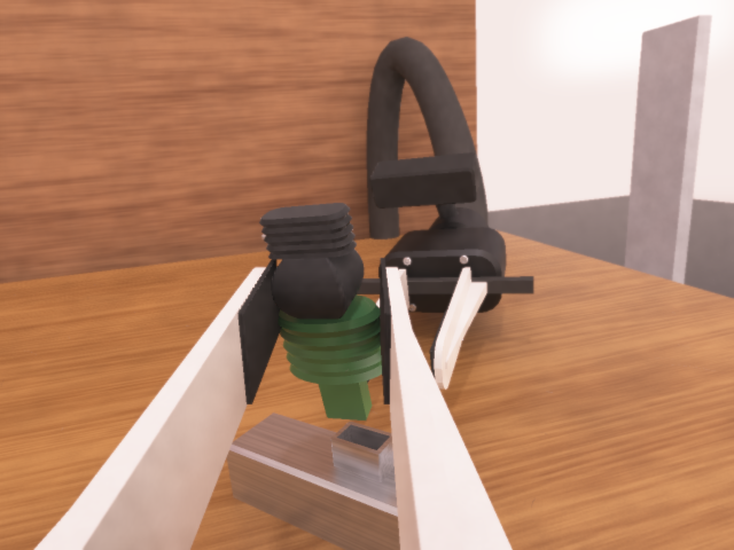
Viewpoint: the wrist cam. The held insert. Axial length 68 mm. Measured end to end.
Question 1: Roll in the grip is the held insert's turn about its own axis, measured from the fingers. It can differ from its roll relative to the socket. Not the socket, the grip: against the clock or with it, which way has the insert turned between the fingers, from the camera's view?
with

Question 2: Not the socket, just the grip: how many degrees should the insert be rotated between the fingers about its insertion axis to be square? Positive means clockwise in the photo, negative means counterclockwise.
-16°

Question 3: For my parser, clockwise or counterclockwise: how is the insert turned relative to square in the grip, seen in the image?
clockwise

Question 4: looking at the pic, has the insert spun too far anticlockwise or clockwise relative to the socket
anticlockwise

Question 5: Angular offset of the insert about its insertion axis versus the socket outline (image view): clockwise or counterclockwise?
counterclockwise

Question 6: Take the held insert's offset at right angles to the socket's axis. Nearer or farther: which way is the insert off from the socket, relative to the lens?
Farther

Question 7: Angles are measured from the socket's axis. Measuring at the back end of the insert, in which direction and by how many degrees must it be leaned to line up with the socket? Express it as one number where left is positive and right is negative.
-6°

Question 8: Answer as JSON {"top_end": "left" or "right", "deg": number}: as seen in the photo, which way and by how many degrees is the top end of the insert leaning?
{"top_end": "left", "deg": 6}

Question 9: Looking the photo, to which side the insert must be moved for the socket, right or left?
Right

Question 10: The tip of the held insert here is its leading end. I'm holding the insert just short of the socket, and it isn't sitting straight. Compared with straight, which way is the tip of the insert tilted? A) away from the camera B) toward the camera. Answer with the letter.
A

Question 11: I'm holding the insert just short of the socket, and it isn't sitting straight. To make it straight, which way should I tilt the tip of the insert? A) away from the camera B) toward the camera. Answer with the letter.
B

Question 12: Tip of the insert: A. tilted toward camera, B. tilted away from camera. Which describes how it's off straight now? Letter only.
B
